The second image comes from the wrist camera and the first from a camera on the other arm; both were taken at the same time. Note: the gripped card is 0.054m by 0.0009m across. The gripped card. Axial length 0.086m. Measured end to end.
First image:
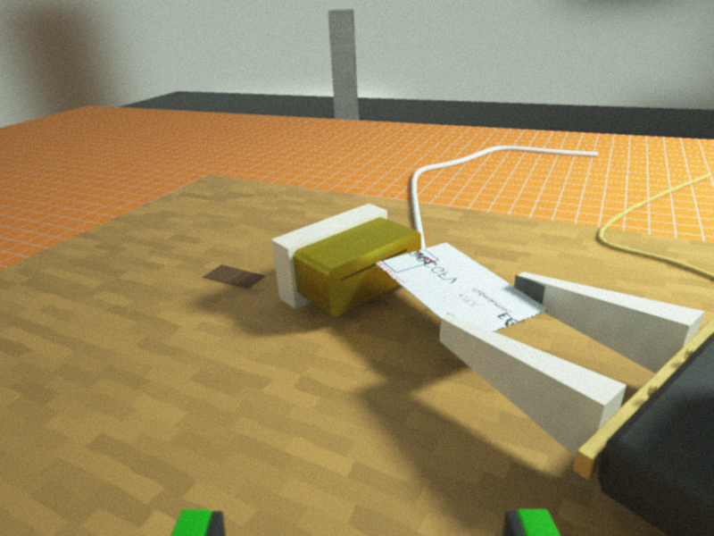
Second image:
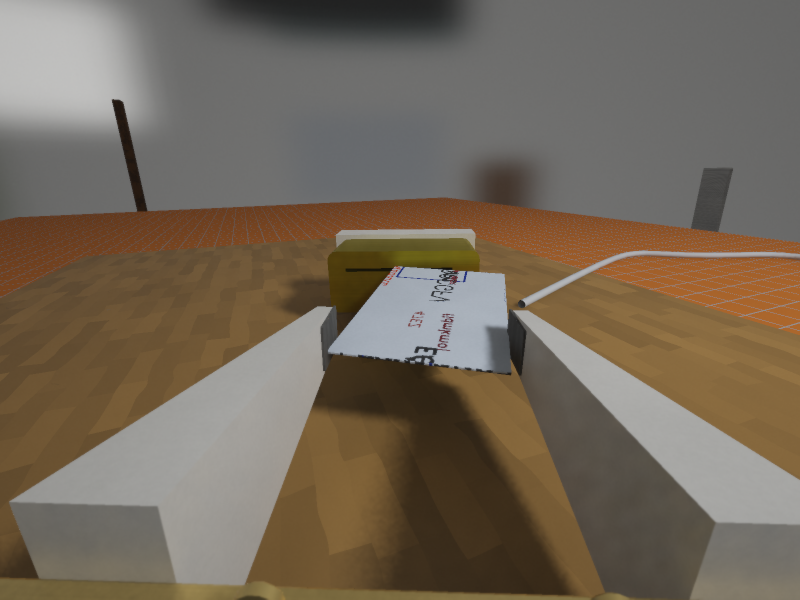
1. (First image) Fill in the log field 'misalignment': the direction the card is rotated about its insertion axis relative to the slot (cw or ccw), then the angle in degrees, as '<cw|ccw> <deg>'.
cw 2
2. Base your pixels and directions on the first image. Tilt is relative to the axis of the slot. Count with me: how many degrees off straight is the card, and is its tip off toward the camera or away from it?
7 degrees, away from the camera.
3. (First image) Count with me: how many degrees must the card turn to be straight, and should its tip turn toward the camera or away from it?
7 degrees, toward the camera.
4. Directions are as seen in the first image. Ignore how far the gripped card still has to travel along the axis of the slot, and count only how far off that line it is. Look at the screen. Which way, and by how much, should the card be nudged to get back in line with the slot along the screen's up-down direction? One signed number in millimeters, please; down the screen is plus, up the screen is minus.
+16 mm
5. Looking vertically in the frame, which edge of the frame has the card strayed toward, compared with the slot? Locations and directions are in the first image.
The top edge
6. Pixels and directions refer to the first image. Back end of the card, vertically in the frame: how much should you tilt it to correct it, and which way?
9°, up
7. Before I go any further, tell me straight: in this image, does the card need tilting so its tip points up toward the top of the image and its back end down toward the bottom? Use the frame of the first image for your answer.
No
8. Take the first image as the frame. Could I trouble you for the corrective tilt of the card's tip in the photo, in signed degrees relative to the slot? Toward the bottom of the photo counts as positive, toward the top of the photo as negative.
+9°
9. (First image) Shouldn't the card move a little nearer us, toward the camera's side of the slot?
Yes
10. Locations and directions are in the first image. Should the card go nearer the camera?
Yes
